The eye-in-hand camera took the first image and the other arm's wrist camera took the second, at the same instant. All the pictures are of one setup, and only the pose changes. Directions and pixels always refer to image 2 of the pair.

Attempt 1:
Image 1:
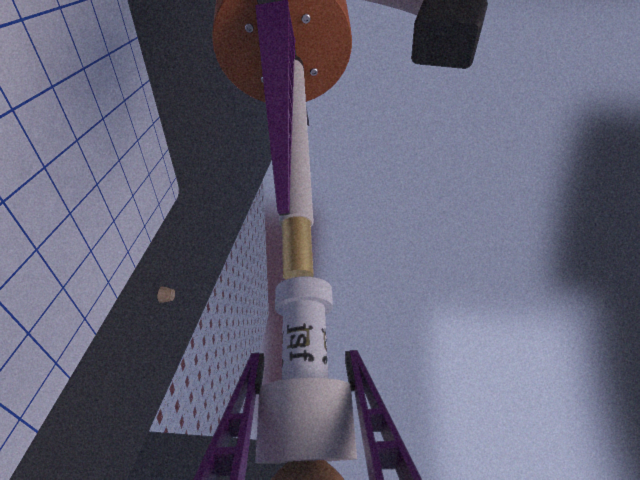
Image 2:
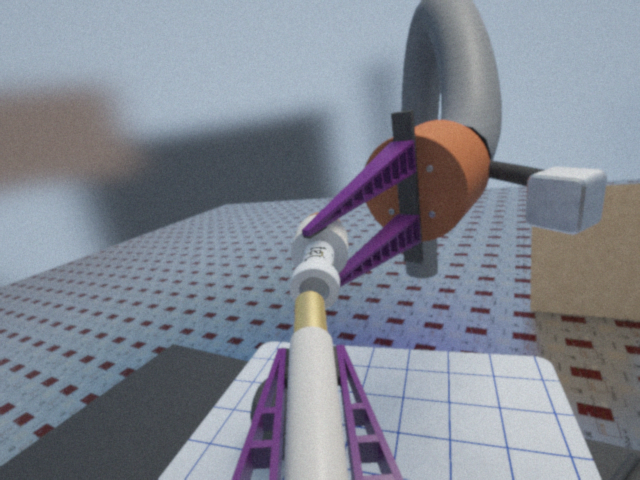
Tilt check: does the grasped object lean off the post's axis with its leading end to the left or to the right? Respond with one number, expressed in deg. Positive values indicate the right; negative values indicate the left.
-6
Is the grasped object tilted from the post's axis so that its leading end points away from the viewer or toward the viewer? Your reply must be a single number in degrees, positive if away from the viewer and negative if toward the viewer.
-1

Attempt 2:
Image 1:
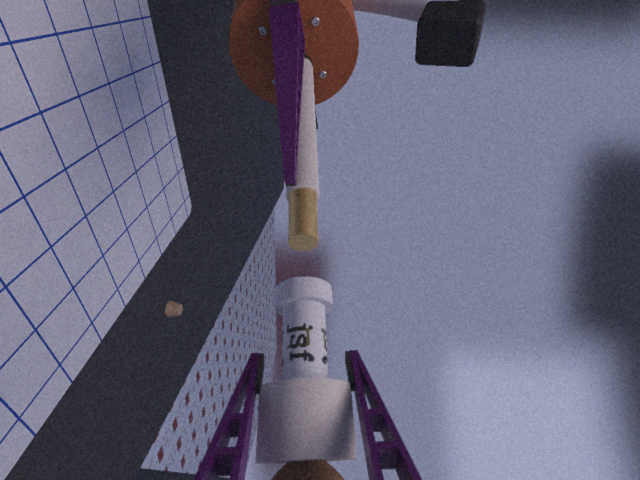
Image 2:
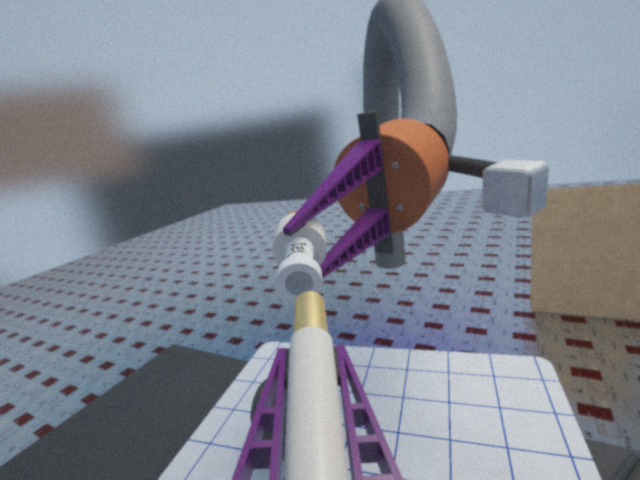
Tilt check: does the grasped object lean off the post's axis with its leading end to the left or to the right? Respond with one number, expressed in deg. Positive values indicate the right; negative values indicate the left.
0
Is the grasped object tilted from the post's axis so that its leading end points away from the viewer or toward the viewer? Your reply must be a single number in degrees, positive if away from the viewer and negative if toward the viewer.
0

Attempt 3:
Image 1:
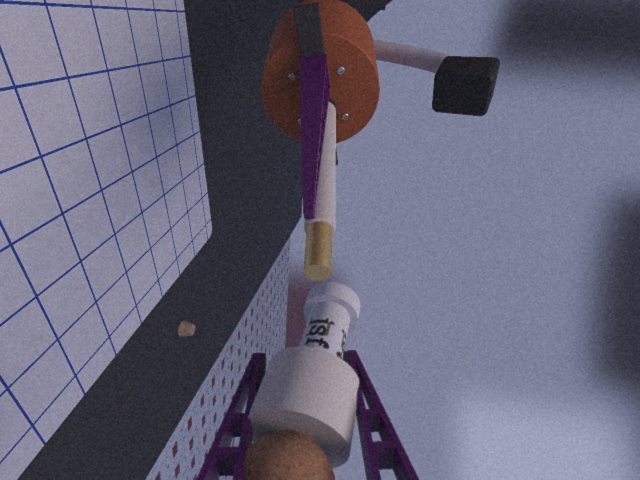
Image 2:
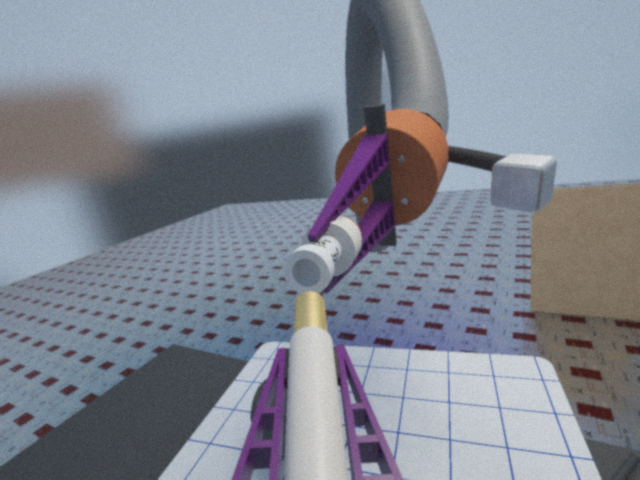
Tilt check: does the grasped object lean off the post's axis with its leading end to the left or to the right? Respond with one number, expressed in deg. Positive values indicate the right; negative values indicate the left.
-19
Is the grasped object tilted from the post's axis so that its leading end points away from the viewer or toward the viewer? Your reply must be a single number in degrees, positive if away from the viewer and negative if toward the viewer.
-9

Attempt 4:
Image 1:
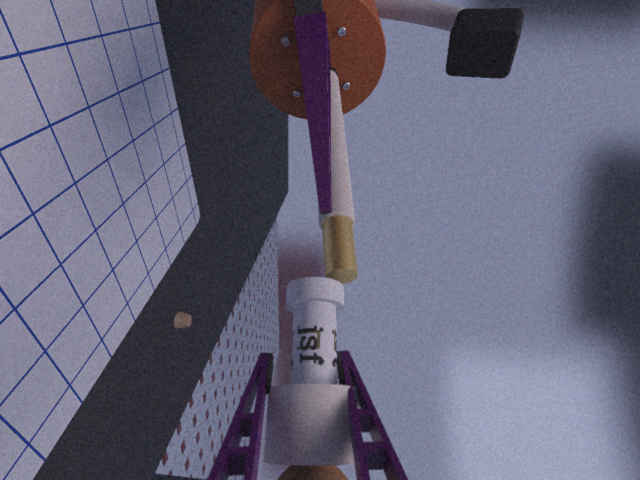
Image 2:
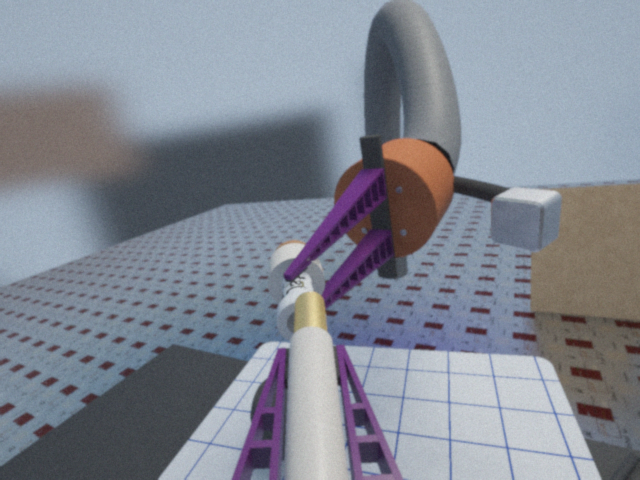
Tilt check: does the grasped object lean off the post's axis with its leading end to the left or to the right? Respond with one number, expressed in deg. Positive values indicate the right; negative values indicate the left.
4
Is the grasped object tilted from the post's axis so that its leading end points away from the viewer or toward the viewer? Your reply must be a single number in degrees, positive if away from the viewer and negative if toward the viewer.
-3
